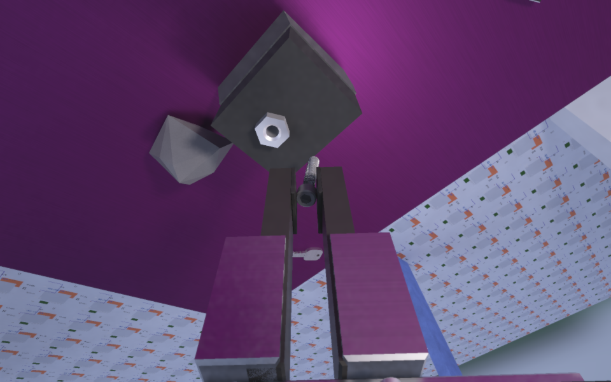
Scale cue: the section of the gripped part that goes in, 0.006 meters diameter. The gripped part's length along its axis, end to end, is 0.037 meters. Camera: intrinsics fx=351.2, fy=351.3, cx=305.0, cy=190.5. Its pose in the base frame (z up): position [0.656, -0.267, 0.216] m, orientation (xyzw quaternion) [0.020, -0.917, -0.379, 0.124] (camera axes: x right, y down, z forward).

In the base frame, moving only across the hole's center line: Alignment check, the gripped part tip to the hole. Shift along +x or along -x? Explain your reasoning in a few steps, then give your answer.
Move right ≈ -22.6 mm, along [-0.97, -0.08, 0.21]
Move to the far side ≈ -12.1 mm, along [-0.04, 0.98, 0.19]
x: -22.6 × -0.97 + -12.1 × -0.04 = 22.4 mm
=> +x

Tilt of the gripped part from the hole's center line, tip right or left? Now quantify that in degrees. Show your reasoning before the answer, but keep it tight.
Tip at [313, 161]
30 mm back along its center line: [307, 190]
If it were straight, that would be at [316, 192]
The difference has a component of 8.7 px left
At about 2.16 px/mm, that's 8.7 / 2.16 = 4.0 mm
Its tail end leans asin(4.0 / 30) = 8° that way, so its tip points right
=> right, 8°

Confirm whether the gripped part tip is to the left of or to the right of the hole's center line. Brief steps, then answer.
Tip at [313, 161], hole at [272, 132]
Gap along the axis ≈ 7.2 mm
Pushed straight in, it lands at [313, 154]
Its miss has a component of 42.0 px right
Scale that way ≈ 1.86 px/mm
Offset = 42.0 / 1.86 = 22.6 mm
=> right

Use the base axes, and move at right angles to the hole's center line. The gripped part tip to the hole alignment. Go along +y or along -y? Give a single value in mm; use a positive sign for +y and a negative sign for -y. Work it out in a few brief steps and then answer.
Move right ≈ -22.6 mm, along [-0.97, -0.08, 0.21]
Move to the far side ≈ -12.1 mm, along [-0.04, 0.98, 0.19]
y: -22.6 × -0.08 + -12.1 × 0.98 = -10.0 mm
=> -10.0

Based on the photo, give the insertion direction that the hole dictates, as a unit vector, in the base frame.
[-0.22, 0.17, -0.96]

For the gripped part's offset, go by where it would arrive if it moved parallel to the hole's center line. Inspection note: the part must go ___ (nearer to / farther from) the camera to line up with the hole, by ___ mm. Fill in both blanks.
Nearer to, 12.1 mm

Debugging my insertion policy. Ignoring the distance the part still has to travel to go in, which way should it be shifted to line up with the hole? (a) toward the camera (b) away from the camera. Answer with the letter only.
a

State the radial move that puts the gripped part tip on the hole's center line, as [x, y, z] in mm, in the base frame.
[22.5, -10.1, -7.0]

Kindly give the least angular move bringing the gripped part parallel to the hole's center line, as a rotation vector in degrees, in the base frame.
[-1, -8, -1]

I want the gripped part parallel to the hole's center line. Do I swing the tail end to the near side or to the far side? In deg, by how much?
far side, 1°

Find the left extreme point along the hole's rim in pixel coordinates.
[265, 132]

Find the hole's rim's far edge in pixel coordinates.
[272, 138]

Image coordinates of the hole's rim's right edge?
[278, 132]

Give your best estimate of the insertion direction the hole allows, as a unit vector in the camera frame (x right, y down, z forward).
[-0.01, -0.56, 0.83]

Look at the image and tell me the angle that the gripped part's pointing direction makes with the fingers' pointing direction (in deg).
8°

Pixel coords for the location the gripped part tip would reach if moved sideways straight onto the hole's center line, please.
[271, 138]
